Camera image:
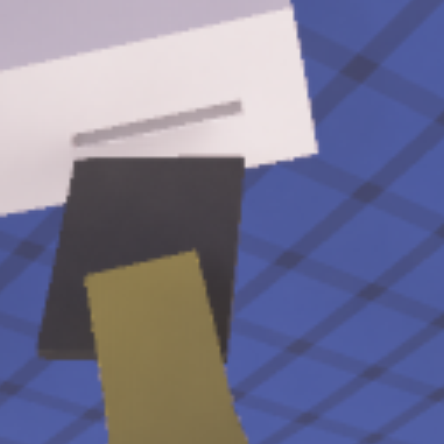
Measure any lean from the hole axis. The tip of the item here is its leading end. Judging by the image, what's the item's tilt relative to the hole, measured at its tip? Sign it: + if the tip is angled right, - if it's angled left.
10°
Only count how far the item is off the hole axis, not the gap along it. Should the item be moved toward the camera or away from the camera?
toward the camera
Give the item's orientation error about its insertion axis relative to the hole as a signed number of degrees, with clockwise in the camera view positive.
4°
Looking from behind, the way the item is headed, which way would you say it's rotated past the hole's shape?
Clockwise.
